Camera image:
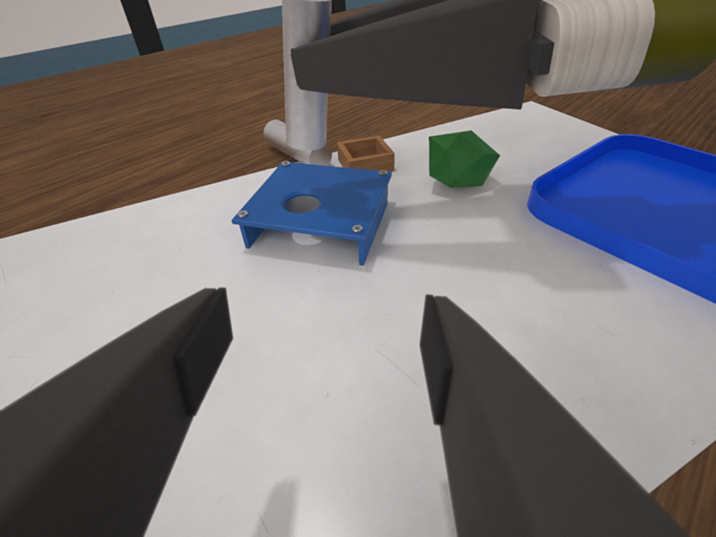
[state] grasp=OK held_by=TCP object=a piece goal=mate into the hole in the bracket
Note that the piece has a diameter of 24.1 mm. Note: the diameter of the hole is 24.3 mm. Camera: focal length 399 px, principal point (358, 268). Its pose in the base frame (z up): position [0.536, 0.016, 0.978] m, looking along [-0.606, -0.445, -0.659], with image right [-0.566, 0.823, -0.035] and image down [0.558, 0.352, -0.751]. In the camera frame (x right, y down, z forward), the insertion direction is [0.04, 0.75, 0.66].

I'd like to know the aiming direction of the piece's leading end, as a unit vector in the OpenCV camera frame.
[-0.09, 0.75, 0.65]
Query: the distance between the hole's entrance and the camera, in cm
26.7 cm
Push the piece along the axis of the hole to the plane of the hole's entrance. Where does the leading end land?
(313, 195)
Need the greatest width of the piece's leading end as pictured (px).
40 px
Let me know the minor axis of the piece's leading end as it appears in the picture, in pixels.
17 px
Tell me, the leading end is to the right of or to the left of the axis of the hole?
Right
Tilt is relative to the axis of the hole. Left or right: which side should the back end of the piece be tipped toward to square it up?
Left
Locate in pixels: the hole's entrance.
(301, 201)
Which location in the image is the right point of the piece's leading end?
(326, 142)
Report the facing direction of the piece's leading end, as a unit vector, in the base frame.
[0.07, -0.10, -0.99]
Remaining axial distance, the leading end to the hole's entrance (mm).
37.1 mm
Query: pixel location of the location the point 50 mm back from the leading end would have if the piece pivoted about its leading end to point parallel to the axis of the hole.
(294, 49)
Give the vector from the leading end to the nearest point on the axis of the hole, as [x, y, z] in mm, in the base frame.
[9.7, -1.4, 0.0]
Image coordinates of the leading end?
(306, 141)
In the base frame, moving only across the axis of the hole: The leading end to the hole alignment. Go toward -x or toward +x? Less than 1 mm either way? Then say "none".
+x
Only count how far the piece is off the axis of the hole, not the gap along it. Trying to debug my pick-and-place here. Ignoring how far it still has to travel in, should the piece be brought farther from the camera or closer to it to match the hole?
Closer
